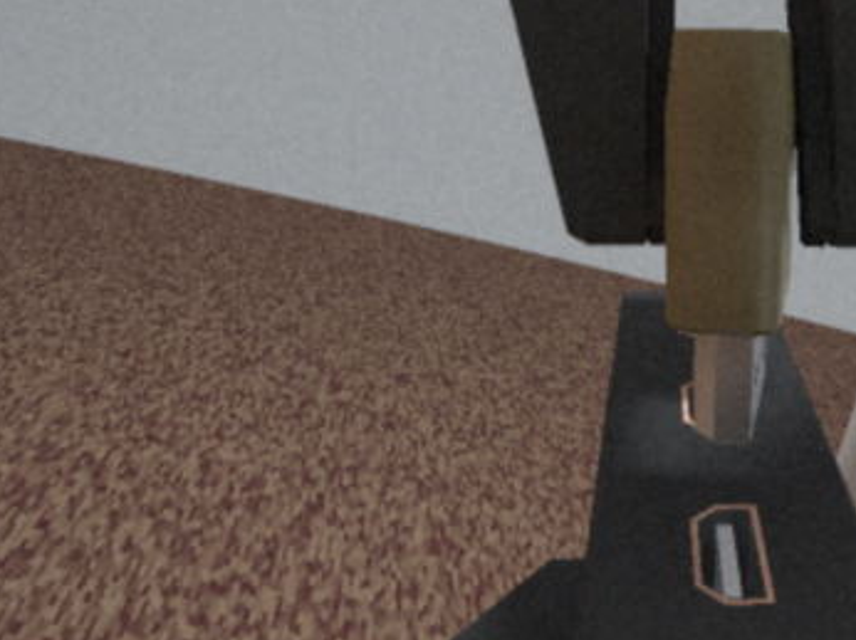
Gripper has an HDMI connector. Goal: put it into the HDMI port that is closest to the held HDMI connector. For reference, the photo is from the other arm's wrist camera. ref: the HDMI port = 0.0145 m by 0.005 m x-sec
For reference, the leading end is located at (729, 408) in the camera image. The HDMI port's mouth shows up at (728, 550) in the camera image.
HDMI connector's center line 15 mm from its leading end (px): (734, 226)
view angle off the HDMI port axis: 58°
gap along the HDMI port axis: 11.5 mm
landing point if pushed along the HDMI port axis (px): (725, 530)
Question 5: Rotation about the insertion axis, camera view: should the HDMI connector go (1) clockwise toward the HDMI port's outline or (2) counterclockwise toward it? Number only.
2
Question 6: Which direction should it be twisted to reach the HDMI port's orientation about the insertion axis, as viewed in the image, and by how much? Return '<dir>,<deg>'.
counterclockwise,11
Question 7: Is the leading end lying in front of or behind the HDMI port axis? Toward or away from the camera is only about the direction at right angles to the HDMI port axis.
behind
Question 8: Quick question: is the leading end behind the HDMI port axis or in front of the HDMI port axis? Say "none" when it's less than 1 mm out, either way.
behind
